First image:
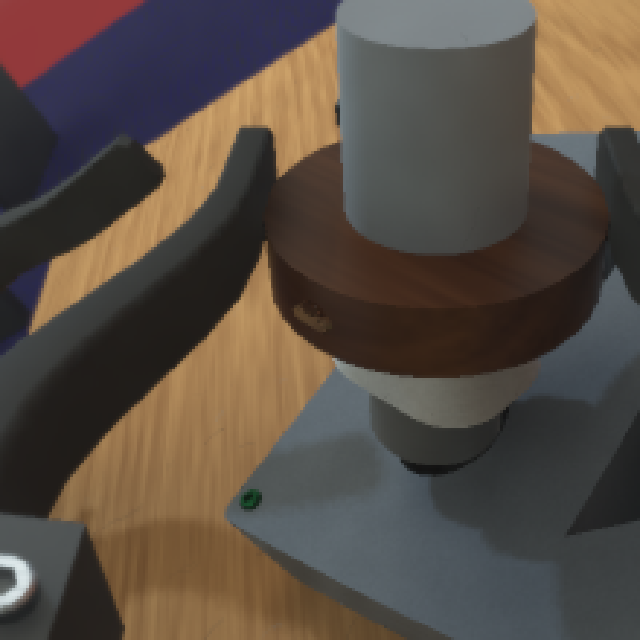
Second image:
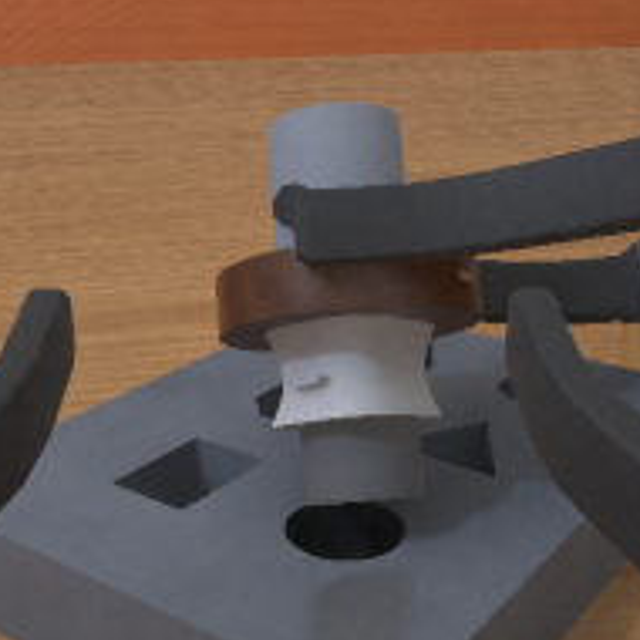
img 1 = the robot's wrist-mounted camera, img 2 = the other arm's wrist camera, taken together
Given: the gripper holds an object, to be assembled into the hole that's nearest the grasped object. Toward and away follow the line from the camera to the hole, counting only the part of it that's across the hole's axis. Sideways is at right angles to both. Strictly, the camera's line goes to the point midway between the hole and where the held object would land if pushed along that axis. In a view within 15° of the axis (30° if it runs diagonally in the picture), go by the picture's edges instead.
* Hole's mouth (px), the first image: [452, 423]
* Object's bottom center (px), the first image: [436, 421]
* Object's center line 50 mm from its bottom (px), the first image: [436, 141]
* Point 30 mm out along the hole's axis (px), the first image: [351, 303]
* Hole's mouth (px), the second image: [344, 528]
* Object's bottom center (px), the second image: [365, 501]
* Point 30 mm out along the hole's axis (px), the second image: [347, 366]
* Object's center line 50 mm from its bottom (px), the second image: [340, 220]
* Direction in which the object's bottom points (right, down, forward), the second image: [0.08, 0.97, -0.22]
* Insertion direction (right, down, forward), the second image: [0.00, 0.95, 0.30]
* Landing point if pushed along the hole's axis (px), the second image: [365, 527]
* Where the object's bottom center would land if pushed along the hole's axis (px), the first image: [452, 439]
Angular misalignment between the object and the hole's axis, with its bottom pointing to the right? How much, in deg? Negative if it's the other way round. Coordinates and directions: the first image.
-28
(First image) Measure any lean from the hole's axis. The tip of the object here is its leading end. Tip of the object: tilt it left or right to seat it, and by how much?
Right by 28°
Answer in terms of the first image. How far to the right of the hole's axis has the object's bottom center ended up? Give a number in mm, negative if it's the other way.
-2
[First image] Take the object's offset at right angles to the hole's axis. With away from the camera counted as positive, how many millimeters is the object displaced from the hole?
-3 mm
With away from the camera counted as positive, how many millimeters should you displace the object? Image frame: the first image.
3 mm
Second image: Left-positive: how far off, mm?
-3 mm
